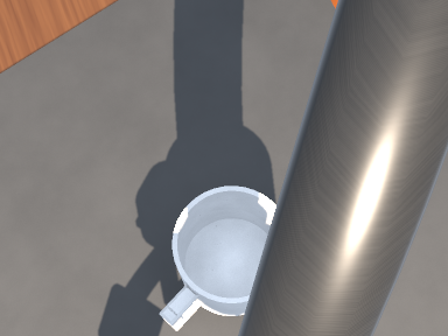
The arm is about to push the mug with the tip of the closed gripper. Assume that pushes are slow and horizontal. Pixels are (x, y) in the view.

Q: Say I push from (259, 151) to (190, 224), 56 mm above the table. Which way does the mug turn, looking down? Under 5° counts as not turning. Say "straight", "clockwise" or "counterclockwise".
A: counterclockwise
